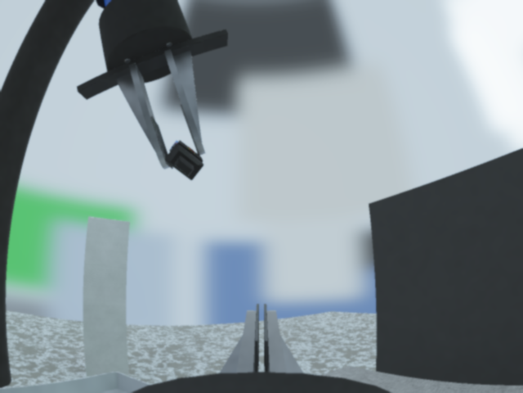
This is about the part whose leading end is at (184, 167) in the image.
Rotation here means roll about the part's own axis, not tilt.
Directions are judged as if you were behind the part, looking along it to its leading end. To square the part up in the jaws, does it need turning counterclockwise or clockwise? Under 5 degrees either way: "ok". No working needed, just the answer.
Counterclockwise
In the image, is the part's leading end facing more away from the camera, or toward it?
Toward
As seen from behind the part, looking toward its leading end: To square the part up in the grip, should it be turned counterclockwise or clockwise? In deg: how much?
Counterclockwise, 31 degrees
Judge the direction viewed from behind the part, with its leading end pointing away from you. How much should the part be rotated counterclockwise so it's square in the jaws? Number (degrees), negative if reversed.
+31
